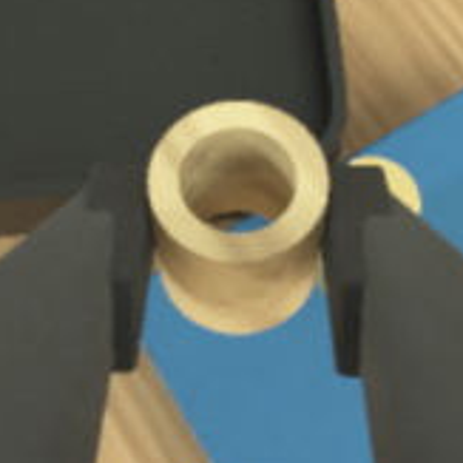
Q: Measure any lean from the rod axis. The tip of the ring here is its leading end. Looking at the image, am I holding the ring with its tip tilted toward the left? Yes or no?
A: No
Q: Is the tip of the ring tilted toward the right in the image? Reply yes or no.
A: yes
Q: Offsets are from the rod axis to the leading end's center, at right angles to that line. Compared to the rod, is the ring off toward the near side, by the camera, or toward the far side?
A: Toward the near side, 13 mm.
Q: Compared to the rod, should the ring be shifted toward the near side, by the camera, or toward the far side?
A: Toward the far side, 13 mm.
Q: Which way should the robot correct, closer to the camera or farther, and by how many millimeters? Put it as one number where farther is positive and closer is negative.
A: +13 mm
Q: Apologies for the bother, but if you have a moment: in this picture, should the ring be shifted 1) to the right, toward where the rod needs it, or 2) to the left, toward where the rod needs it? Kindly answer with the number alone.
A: 1
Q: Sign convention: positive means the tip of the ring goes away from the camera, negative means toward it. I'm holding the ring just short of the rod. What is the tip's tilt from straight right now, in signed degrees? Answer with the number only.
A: -8
